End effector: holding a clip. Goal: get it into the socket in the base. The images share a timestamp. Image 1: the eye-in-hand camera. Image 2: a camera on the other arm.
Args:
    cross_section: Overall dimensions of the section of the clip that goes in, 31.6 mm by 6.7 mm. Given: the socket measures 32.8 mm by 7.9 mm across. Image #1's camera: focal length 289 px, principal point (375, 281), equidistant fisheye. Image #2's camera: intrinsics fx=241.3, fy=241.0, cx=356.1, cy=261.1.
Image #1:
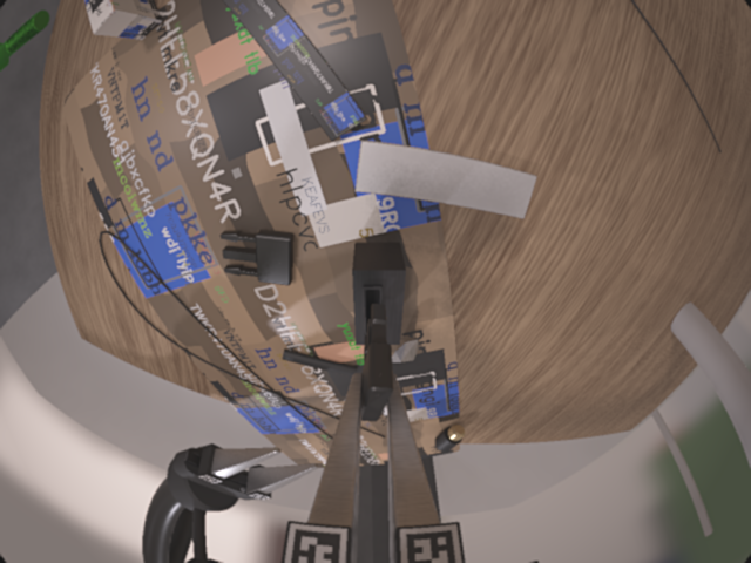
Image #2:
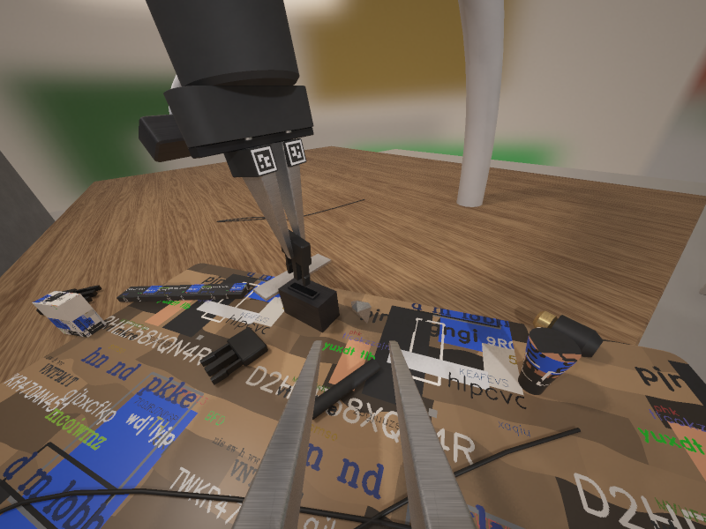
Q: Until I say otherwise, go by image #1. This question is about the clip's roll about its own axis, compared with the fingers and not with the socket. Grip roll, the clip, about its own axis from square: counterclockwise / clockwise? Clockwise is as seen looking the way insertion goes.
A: clockwise
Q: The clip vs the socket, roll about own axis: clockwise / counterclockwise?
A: clockwise
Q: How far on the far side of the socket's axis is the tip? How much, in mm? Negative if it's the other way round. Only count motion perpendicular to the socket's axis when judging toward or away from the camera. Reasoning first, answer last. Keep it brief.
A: Image #1: tip at (374, 322), socket at (372, 313)
Image #2: tip at (298, 277), socket at (303, 289)
Let g be the gap along the axis, d the offset away from image #1's camera, and s the offset to the right in image #1
s ≈ 0.7 mm
In image #1 it looks 4.8 mm out along the axis: 0.64 g + 0.77 d = 4.8
In image #2 it looks 11.8 mm out along the axis: 0.8 g - 0.47 d + 0.38 s = 11.8
Solving: g = 12.1 mm, d = -3.9 mm
Answer: -3.9
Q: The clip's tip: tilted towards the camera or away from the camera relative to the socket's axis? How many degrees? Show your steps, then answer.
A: Tip at (374, 322)
30 mm back along its center line: (374, 372)
If it were straight, that would be at (375, 367)
The difference has a component of 6.3 px away from the camera
At about 1.39 px/mm, that's 6.3 / 1.39 = 4.5 mm
Its tail end leans asin(4.5 / 30) = 9° that way, so its tip points towards the camera
Answer: towards, 9°
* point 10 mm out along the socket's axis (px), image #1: (373, 325)
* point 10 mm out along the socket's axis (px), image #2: (301, 281)
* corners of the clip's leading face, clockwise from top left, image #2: (287, 272), (292, 269), (310, 283), (304, 286)
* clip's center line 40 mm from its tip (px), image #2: (294, 244)
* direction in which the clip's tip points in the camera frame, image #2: [-0.06, 0.79, 0.61]
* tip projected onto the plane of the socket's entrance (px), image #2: (300, 287)
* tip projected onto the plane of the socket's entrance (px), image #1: (373, 308)
